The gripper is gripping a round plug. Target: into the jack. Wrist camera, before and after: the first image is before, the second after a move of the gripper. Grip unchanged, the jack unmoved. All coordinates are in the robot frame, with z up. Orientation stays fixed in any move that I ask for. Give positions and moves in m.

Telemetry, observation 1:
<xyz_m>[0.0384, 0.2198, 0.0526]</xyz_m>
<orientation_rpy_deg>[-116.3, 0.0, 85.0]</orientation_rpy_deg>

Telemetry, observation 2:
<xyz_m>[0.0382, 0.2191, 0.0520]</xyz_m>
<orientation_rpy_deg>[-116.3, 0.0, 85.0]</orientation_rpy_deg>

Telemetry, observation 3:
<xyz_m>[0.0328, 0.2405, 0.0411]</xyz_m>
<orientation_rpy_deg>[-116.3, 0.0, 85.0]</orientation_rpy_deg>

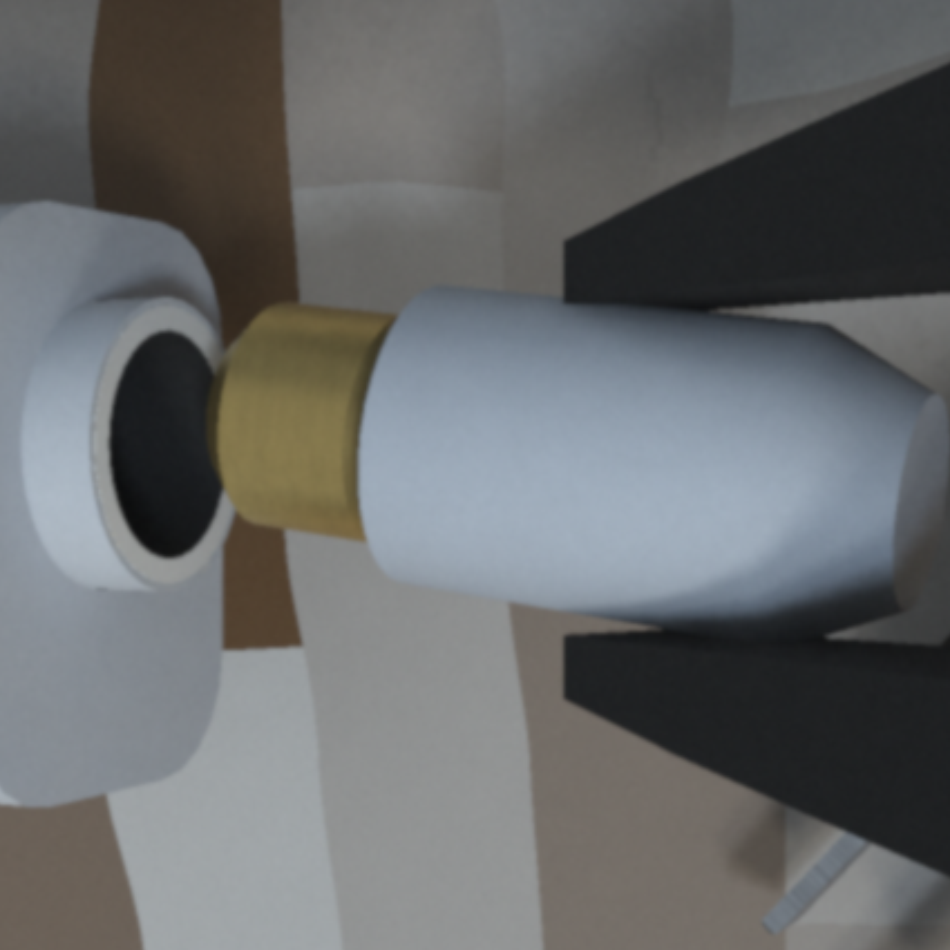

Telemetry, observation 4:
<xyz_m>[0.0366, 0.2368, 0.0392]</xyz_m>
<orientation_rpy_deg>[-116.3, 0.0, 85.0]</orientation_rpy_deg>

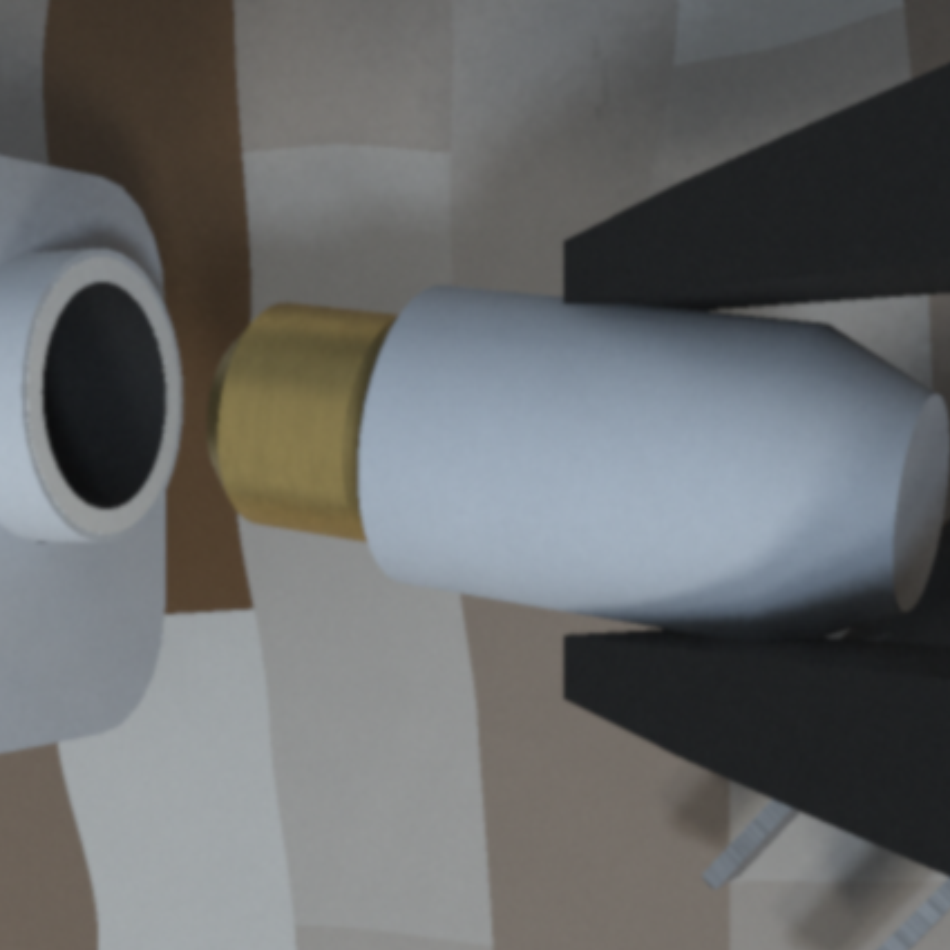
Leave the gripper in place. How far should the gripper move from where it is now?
[0.0000, 0.0000, 0.0000]
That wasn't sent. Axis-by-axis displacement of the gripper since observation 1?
[-0.0018, 0.0170, -0.0134]
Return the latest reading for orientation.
[-116.3, 0.0, 85.0]
